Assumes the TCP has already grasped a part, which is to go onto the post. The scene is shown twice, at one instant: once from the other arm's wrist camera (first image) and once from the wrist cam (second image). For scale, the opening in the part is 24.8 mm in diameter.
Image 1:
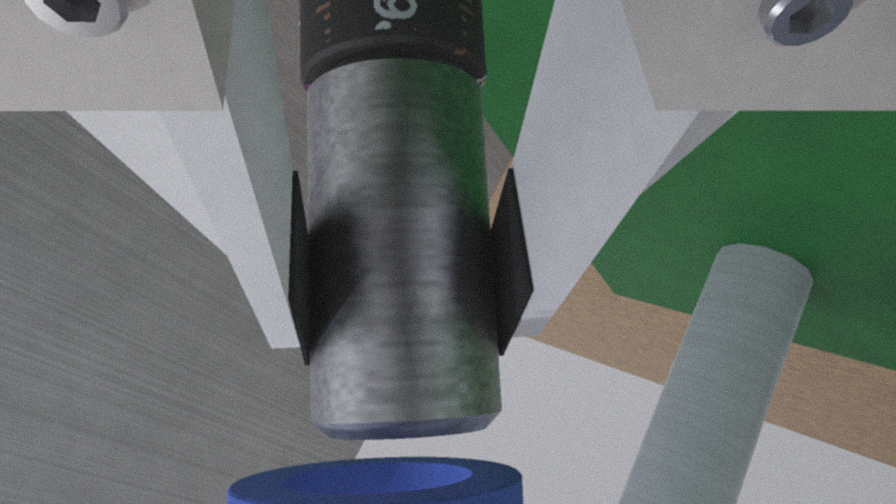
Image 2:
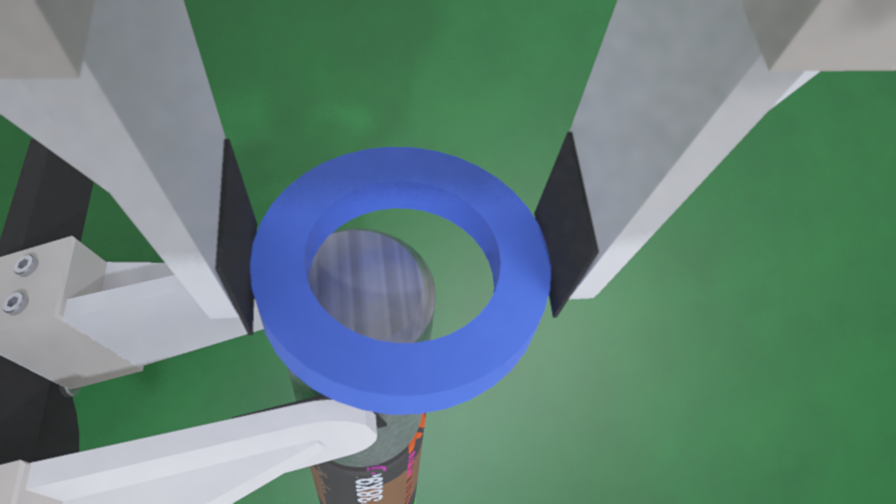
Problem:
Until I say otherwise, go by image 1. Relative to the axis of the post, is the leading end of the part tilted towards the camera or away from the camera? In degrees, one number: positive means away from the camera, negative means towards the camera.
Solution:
-1

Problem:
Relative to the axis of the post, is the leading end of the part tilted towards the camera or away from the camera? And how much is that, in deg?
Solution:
towards, 1°

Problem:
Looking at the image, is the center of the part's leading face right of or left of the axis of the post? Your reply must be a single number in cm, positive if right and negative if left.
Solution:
-0.40

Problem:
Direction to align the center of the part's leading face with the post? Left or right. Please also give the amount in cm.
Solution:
right, 0.40 cm

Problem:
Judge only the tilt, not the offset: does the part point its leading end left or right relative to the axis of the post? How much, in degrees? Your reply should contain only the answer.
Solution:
right, 1°

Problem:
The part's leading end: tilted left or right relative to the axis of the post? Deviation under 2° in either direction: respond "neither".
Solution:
neither

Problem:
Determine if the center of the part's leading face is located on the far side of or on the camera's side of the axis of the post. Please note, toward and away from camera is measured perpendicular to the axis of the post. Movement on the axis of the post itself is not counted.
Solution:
far side
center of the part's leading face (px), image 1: (378, 475)
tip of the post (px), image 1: (408, 431)
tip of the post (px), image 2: (354, 284)
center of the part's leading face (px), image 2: (402, 280)
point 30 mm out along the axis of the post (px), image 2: (343, 131)
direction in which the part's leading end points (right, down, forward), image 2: [-0.09, 0.57, 0.82]
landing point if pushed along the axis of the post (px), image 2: (401, 303)
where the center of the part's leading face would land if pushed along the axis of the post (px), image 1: (376, 429)

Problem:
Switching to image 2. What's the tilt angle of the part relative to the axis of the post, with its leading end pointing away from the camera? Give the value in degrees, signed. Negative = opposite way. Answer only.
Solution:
1
